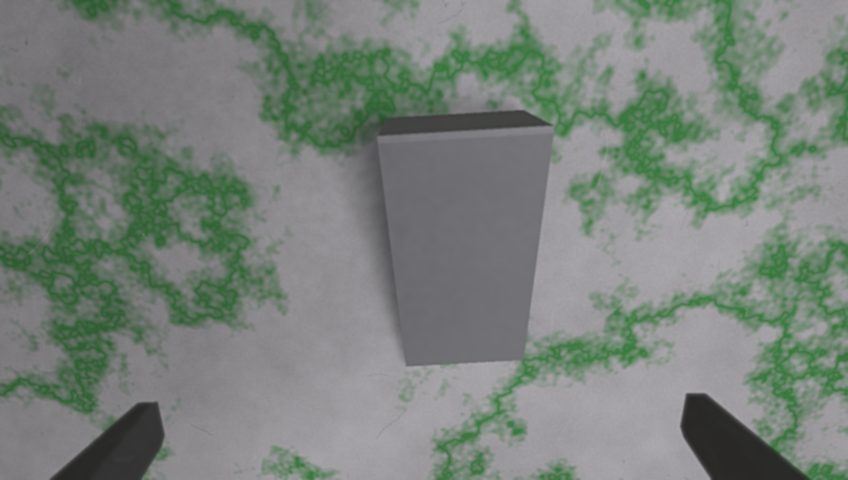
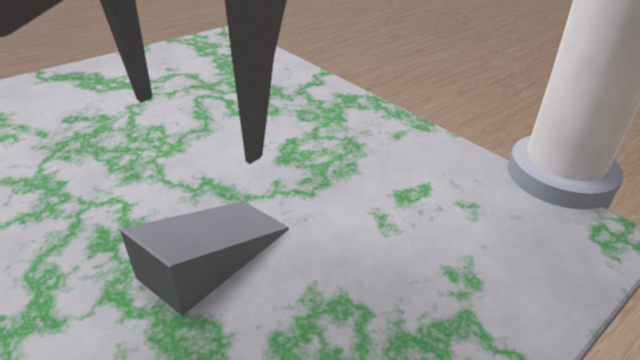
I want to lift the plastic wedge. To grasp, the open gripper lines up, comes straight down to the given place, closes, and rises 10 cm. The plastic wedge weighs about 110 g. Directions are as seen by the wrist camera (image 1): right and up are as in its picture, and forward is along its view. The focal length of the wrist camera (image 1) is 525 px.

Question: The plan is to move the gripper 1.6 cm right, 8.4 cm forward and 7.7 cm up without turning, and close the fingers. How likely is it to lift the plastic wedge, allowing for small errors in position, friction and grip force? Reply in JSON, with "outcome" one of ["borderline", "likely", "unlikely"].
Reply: {"outcome": "borderline"}

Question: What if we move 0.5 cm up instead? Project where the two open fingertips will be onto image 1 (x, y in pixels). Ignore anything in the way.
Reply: [161, 389] and [682, 381]

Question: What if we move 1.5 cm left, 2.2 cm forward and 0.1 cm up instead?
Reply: [143, 377] and [563, 371]

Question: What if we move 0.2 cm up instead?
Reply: [161, 406] and [683, 398]

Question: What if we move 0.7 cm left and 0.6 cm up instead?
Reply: [123, 386] and [645, 377]

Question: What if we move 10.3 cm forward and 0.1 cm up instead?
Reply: [299, 322] and [546, 318]

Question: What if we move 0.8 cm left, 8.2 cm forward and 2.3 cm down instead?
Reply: [259, 405] and [536, 400]
